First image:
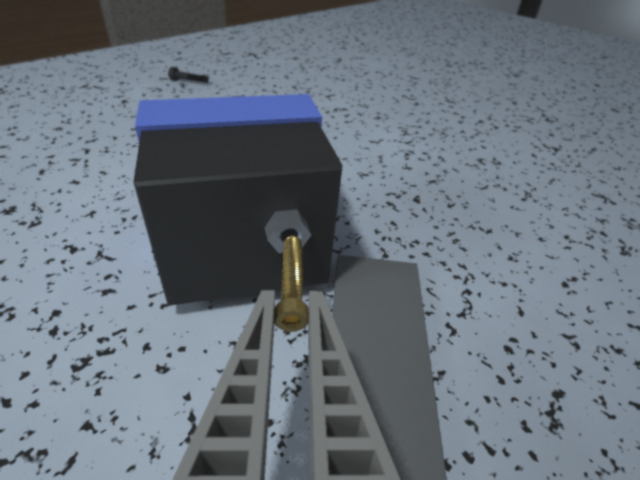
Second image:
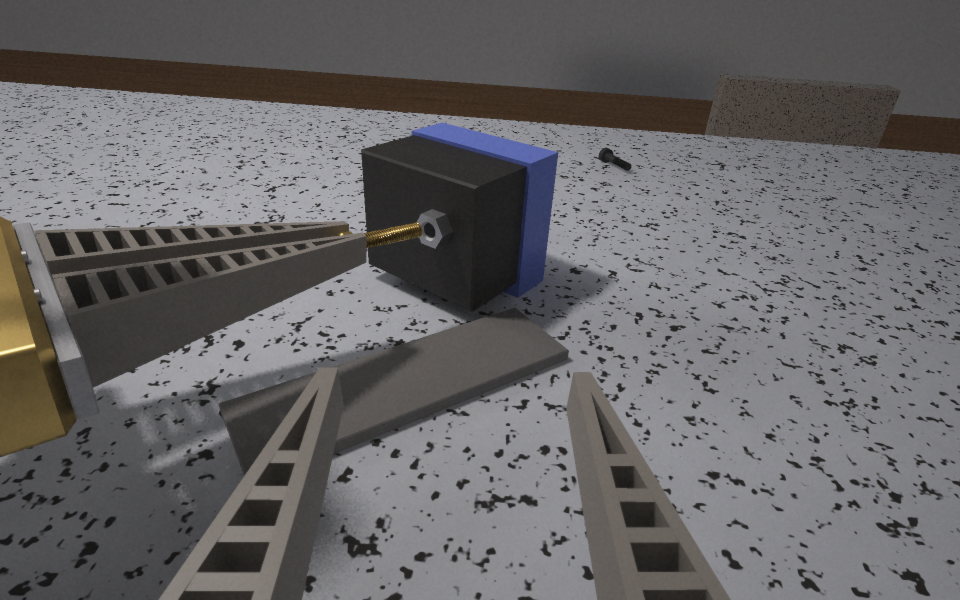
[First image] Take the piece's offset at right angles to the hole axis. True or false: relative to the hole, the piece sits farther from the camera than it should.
False
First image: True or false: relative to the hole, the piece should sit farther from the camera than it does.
True
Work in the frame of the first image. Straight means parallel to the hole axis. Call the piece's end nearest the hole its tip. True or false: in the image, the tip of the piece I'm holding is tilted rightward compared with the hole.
True
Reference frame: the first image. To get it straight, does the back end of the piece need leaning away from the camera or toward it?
Away from the camera
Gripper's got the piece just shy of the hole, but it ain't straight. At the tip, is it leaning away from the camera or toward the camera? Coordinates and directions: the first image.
Away
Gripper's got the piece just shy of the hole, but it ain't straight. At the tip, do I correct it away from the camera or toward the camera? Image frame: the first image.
Toward
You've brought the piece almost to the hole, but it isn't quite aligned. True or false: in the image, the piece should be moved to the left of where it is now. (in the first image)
True
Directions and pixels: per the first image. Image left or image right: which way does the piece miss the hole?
Image right
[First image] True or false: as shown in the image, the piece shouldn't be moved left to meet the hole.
False
